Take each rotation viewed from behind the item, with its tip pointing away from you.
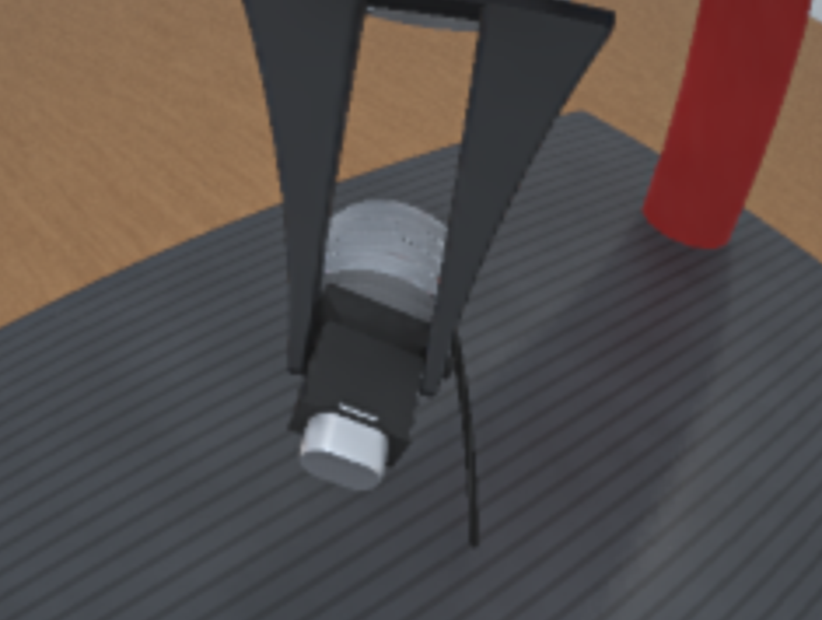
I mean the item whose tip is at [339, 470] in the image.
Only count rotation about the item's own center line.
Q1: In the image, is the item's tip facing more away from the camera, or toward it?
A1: Toward
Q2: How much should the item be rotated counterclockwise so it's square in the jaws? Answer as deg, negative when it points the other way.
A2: -18
